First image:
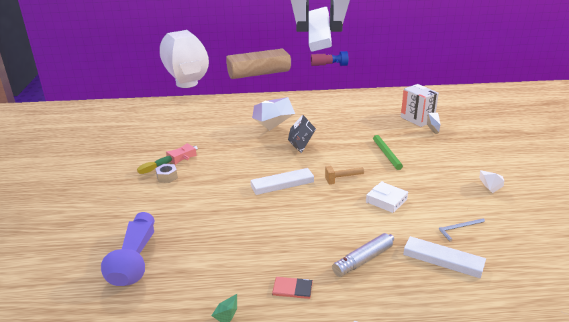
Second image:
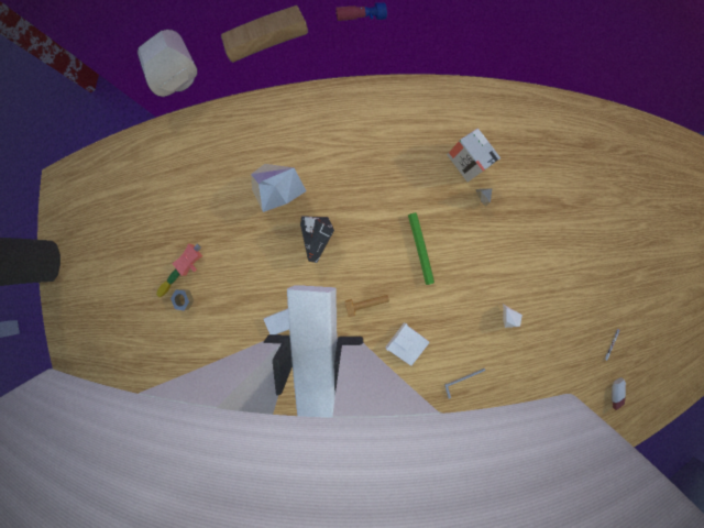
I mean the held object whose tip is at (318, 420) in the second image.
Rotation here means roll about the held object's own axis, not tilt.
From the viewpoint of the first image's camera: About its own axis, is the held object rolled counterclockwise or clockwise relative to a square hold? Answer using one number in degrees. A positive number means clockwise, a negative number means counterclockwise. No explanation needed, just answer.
-15
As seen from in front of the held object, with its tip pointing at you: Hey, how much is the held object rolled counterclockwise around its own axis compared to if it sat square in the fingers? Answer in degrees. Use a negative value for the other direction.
15
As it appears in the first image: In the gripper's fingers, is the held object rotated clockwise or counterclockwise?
Counterclockwise
